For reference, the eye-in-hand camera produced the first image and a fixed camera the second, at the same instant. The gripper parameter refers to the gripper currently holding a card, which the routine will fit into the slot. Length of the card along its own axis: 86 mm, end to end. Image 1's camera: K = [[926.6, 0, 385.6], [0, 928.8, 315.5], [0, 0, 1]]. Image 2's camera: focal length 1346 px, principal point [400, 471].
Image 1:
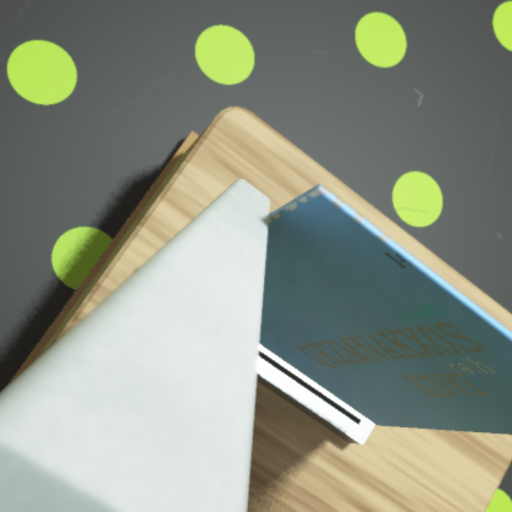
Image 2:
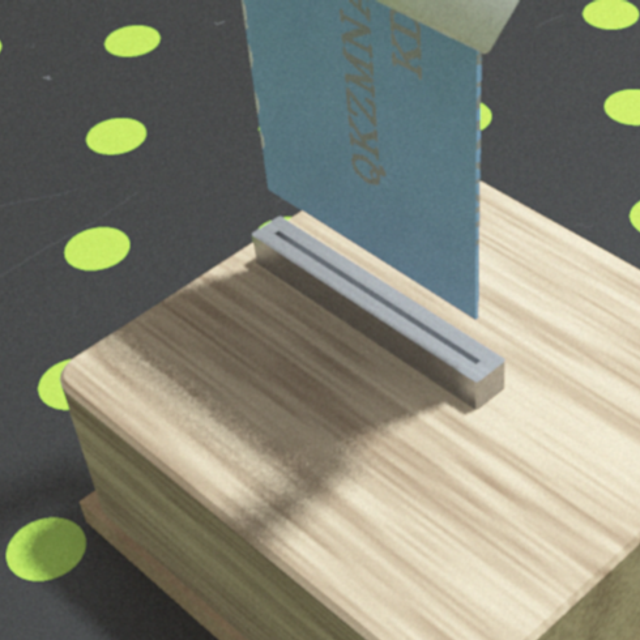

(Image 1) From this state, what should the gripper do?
It's lined up and straight, so slide it straight in.
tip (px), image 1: [276, 353]
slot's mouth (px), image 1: [261, 355]
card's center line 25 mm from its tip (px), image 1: [318, 347]
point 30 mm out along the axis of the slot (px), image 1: [308, 347]
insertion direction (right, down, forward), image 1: [-0.41, 0.09, 0.91]
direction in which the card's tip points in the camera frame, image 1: [-0.41, 0.08, 0.91]
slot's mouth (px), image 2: [372, 293]
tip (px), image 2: [368, 251]
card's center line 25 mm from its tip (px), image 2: [359, 136]
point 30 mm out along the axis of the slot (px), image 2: [362, 163]
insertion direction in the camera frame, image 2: [0.04, 0.65, 0.76]
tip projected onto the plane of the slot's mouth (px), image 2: [371, 294]
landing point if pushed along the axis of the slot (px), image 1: [261, 356]
